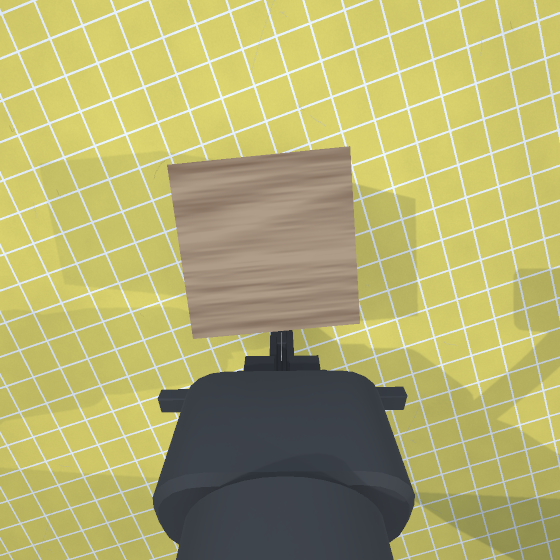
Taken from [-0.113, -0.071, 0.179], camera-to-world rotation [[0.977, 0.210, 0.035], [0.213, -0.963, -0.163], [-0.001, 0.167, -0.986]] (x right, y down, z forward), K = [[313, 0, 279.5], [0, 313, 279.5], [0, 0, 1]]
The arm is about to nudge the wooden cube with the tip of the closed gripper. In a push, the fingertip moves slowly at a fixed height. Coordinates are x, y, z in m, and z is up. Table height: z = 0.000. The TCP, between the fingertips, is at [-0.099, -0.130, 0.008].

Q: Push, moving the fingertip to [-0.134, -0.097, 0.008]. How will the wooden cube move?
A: It slides, and turns clockwise by about 20° (seen from above).

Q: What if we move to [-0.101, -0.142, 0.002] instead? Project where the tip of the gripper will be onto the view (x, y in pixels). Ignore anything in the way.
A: [274, 349]
